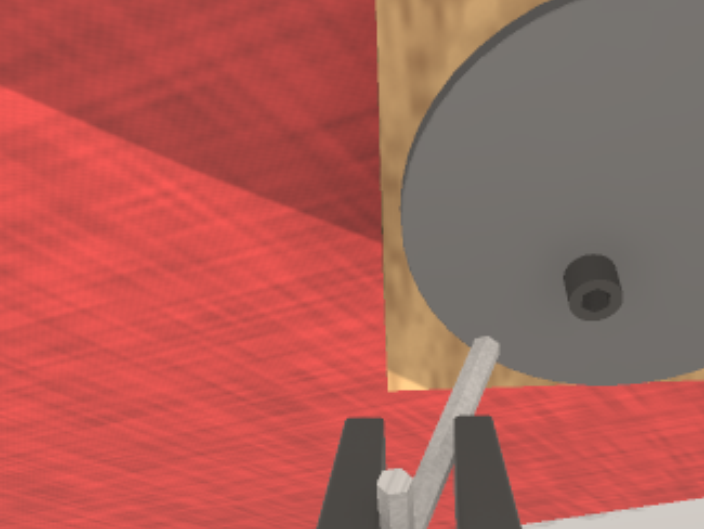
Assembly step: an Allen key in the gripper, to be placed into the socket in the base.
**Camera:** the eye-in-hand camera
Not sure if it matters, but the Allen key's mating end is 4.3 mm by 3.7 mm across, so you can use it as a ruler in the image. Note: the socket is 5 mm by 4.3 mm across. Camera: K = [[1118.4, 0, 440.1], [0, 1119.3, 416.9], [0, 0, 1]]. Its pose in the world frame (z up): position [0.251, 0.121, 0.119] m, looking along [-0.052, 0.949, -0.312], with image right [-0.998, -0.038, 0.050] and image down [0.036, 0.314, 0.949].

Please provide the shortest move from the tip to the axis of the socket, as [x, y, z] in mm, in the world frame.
[-17.6, 0.0, 0.0]
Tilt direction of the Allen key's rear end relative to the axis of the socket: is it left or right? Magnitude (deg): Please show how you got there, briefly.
Tip at [487, 345]
30 mm back along its center line: [423, 495]
If it were straight, that would be at [508, 503]
The difference has a component of 81.9 px left
At about 7.69 px/mm, that's 81.9 / 7.69 = 10.7 mm
Its rear end leans asin(10.7 / 30) = 21° that way, so its tip points right
Answer: left, 21°
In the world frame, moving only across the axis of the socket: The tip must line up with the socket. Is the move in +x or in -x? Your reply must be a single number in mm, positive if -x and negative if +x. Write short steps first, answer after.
Move right ≈ 17.2 mm, along [-0.98, -0.19, -0.09]
Move away from the camera ≈ 3.8 mm, along [-0.21, 0.88, 0.42]
x: 17.2 × -0.98 + 3.8 × -0.21 = -17.7 mm
Answer: 17.7
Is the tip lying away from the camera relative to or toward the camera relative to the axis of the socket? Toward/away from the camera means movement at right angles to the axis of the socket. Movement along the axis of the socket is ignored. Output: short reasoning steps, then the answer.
Tip at [487, 345], socket at [596, 300]
Gap along the axis ≈ 9.3 mm
Pushed straight in, it lands at [482, 304]
Its miss has a component of 18.4 px toward the camera
Scale that way ≈ 4.89 px/mm
Offset = 18.4 / 4.89 = 3.8 mm
Answer: toward
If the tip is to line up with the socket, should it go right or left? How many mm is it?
right, 17.2 mm
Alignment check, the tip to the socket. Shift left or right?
right
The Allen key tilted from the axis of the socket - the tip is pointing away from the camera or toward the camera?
away
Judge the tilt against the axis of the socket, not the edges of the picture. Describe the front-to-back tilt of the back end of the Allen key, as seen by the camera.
Leaning toward the camera
